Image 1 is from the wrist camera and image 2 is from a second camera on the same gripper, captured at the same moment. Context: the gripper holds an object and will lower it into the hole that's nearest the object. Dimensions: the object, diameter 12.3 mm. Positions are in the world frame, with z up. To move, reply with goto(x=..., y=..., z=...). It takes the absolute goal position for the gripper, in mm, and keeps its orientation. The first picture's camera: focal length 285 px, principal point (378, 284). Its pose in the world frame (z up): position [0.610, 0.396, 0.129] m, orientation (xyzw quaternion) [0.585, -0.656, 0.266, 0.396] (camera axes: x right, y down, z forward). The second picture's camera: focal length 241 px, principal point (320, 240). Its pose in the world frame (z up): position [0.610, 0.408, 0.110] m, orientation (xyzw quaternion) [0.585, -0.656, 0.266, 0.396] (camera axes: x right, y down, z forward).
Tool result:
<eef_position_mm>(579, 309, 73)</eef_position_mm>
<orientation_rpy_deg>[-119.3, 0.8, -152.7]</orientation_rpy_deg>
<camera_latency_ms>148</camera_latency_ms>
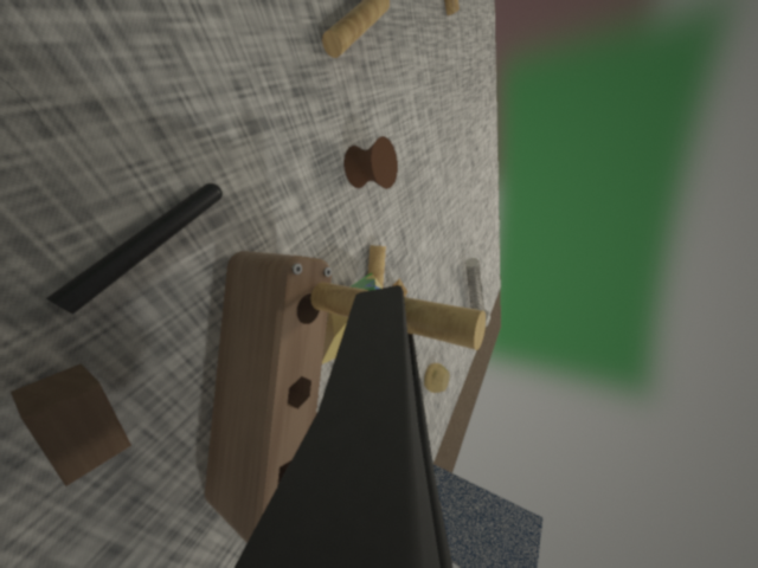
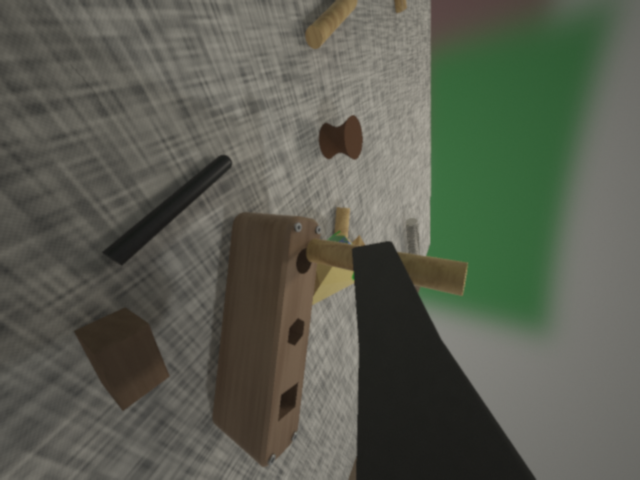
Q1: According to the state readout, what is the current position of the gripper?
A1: (579, 309, 73)
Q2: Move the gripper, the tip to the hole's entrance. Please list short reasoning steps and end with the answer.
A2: Now at (579, 309, 73)
Move by (-4, 7, 0)
x: 579 - 4 = 575
y: 309 + 7 = 316
z: 73 + 0 = 73
Answer: goto(x=575, y=316, z=73)
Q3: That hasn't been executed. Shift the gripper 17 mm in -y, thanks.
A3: goto(x=579, y=292, z=73)
